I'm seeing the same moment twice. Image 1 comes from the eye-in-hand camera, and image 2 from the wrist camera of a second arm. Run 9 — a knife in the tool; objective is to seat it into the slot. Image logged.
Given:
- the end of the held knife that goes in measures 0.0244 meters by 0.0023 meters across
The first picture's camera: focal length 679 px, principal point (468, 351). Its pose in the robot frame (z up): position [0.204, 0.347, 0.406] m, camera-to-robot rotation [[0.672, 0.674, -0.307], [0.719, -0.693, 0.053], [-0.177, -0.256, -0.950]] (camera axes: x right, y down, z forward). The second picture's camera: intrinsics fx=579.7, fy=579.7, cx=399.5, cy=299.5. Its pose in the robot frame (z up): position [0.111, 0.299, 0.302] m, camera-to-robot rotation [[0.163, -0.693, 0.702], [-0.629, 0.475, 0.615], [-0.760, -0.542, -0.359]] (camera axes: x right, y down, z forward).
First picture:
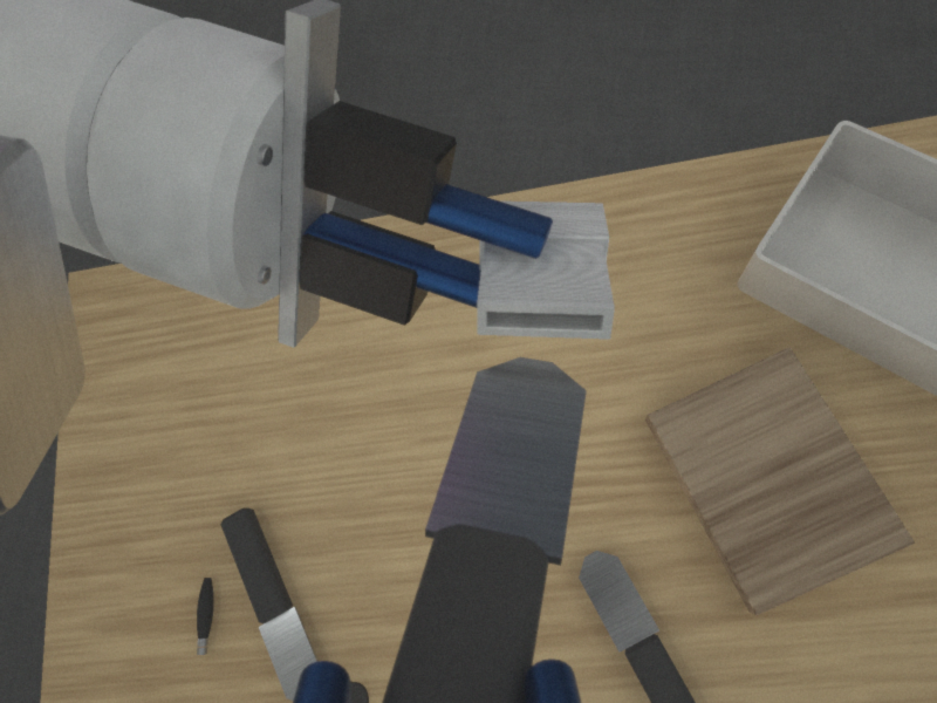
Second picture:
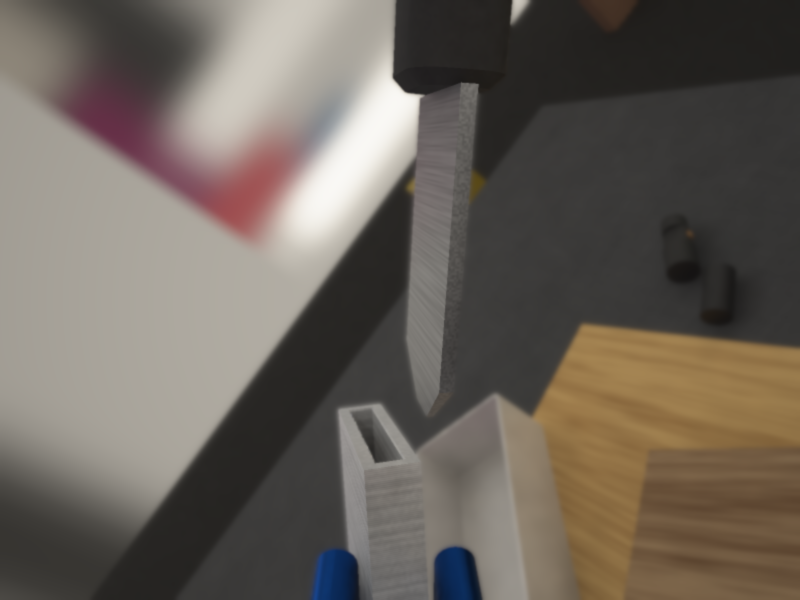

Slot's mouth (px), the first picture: (544, 321)
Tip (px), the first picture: (536, 361)
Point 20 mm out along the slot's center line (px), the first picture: (545, 376)
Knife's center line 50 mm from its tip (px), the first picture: (492, 545)
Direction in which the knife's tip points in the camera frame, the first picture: [0.23, -0.64, 0.74]
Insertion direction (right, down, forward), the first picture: [0.08, -0.59, 0.80]
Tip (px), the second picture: (424, 407)
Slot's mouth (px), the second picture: (373, 431)
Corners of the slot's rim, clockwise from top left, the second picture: (350, 410), (371, 407), (403, 458), (376, 462)
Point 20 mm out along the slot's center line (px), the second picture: (365, 314)
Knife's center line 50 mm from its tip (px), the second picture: (444, 94)
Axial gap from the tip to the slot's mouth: 0.004 m
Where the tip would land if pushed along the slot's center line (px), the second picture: (425, 427)
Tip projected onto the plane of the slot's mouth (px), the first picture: (536, 352)

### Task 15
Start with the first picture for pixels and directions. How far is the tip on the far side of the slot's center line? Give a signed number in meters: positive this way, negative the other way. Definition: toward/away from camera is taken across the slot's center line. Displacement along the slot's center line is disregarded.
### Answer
+0.009

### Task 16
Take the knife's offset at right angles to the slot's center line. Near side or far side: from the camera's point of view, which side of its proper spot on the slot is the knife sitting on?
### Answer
Far side

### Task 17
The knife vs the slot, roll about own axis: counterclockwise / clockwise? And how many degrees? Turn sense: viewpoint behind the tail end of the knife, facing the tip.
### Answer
Clockwise, 2°

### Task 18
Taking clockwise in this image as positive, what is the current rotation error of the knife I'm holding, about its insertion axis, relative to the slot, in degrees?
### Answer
+2°

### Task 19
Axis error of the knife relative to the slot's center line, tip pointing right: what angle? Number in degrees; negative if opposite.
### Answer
+9

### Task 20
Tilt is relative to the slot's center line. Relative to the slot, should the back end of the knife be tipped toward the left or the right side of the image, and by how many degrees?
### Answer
Toward the right side, 9 degrees

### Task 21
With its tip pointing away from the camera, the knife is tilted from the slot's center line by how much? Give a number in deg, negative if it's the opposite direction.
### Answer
-4

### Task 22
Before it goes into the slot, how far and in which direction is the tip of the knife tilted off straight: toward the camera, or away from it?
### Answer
4° toward the camera
